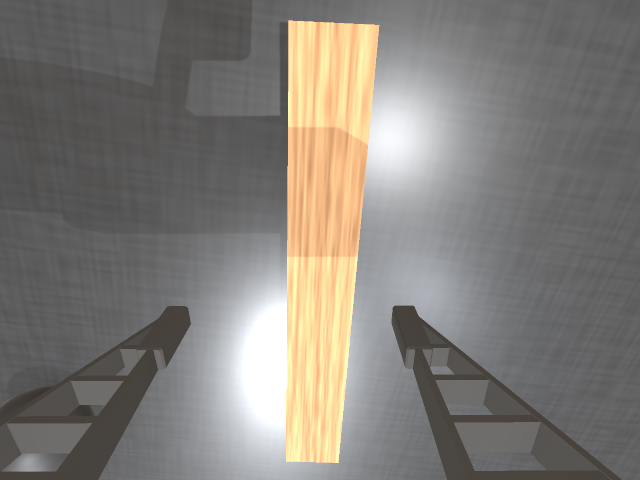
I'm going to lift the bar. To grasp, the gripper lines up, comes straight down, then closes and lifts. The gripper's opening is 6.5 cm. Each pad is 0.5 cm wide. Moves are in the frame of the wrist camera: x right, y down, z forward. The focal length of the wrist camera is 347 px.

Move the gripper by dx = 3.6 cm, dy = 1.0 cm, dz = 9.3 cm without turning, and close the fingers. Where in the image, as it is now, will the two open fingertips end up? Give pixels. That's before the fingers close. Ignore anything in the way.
[310, 298] and [420, 298]

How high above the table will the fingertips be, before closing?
2.3 cm

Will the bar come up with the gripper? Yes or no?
No
